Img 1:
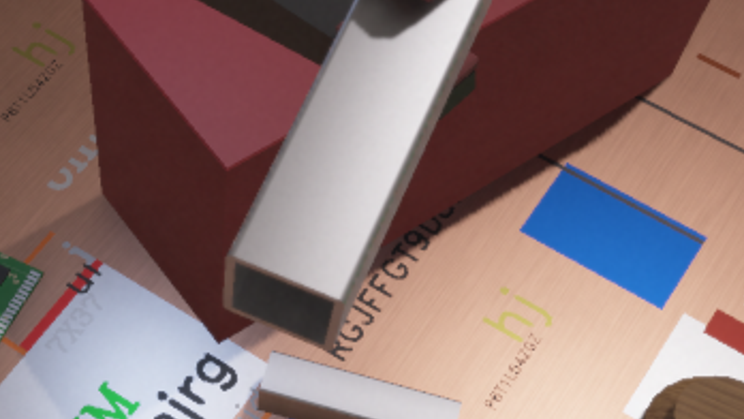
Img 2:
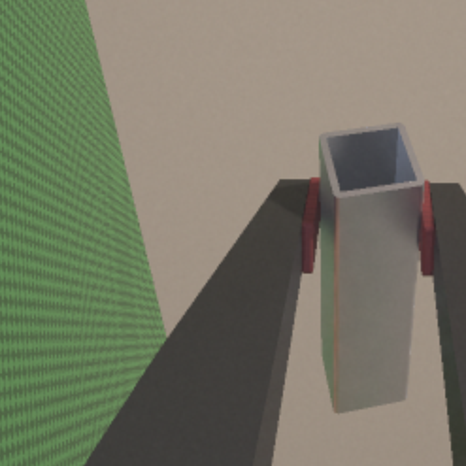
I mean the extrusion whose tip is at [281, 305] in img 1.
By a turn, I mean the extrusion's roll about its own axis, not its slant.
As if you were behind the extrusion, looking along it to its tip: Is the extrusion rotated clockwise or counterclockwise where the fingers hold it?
counterclockwise
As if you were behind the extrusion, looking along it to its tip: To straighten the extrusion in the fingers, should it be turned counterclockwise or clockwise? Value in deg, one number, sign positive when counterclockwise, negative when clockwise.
-14
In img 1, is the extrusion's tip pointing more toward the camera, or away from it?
toward
